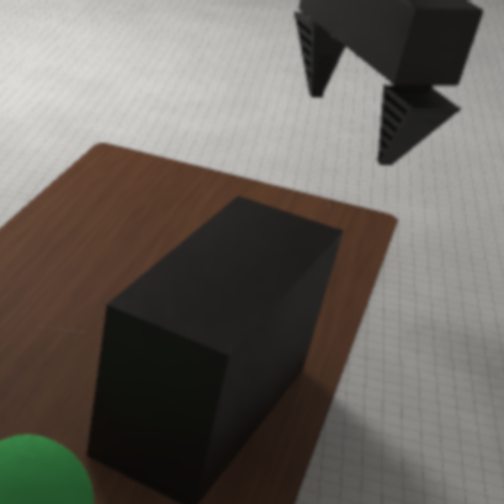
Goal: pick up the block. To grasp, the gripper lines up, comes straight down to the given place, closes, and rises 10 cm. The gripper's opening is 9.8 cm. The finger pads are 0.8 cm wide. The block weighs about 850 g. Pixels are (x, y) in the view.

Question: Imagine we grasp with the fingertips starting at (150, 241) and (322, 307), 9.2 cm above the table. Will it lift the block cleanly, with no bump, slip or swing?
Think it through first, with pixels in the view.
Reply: Way in: clear.
The fingers overlap it by 0.6 cm from their tips.
Width at the pads: 6.3 cm
Once gripped, the pads press on it head-on.
Weight: about 850 g
Center of mass: (217, 341), 0.2 cm horizontally from the middle of where it's gripped
The pads can hold that.
Answer: Yes.
